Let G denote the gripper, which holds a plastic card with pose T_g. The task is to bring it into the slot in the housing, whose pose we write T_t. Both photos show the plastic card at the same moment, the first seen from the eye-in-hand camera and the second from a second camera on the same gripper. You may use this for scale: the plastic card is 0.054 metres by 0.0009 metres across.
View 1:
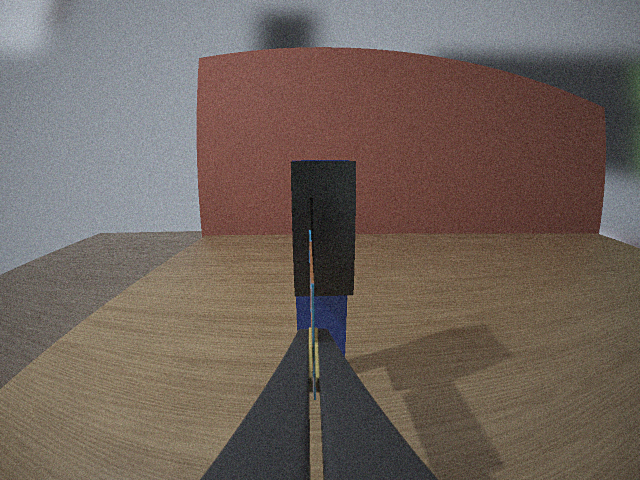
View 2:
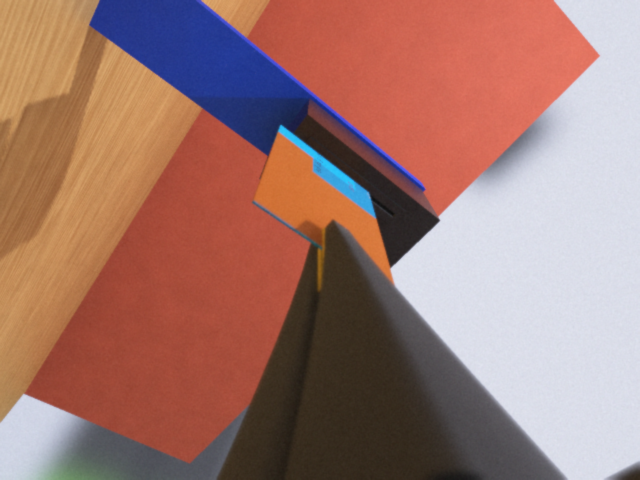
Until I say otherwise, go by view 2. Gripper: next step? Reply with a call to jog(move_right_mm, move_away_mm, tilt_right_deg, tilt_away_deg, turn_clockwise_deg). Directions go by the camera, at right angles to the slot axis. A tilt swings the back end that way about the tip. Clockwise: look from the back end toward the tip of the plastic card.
jog(11.7, 15.1, 0, 0, 0)

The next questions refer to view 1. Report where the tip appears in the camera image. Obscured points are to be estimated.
[310, 270]

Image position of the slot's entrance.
[312, 241]

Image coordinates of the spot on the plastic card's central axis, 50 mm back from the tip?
[311, 306]

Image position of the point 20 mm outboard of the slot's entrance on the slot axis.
[312, 250]

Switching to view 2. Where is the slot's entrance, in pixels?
[353, 184]

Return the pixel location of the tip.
[326, 160]

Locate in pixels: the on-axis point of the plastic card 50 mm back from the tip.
[328, 203]

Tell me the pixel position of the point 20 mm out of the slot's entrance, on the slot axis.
[357, 200]

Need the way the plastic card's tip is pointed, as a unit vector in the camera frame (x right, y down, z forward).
[0.00, -0.49, 0.87]

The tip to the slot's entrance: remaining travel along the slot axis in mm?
1.5 mm

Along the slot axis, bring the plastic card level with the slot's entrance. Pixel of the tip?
[326, 159]

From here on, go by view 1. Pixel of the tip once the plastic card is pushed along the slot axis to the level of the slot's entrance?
[310, 270]
